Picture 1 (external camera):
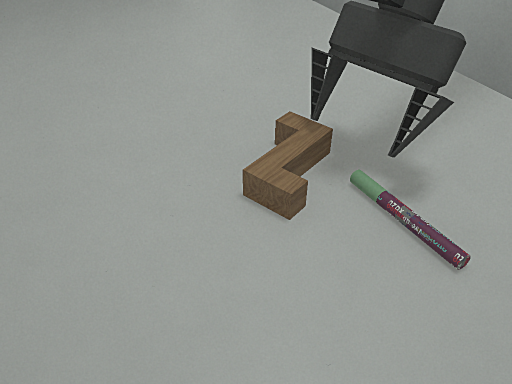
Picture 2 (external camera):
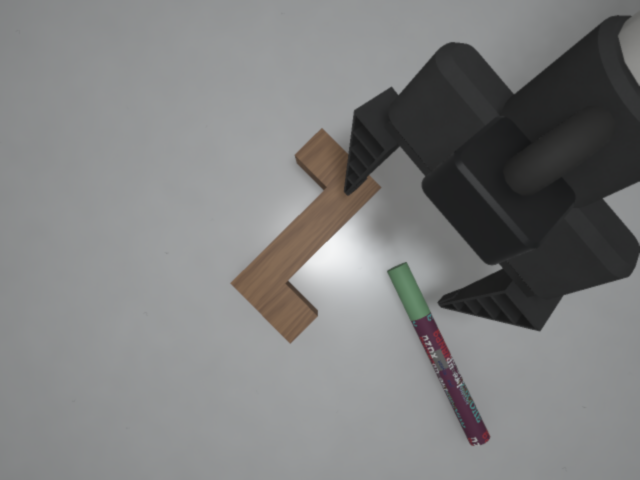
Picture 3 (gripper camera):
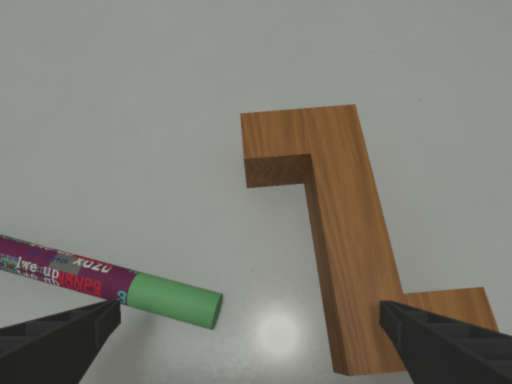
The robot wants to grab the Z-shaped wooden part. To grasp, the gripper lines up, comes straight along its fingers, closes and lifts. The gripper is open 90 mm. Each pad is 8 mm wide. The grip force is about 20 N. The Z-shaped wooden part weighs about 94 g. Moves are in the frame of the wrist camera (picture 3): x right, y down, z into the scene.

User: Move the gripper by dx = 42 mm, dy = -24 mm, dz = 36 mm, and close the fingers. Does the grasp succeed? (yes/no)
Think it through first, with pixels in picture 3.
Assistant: Open fingertips: (243, 231) and (443, 230)
Their height above the table: 23 mm
Way in: clear.
The fingers overlap it by 13 mm from their tips.
Width at the pads: 27 mm
Once gripped, the pads press on it head-on.
Weight: about 94 g
Center of mass: (345, 229)
The pads can hold that.
Answer: yes

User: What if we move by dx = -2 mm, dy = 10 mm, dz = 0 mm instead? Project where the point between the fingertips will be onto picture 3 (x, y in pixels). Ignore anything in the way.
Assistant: (243, 340)

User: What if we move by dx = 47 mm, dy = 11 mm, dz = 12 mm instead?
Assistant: (372, 330)

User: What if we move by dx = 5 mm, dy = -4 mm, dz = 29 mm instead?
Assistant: (262, 278)

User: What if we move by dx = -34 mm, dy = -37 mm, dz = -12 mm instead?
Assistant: (140, 206)
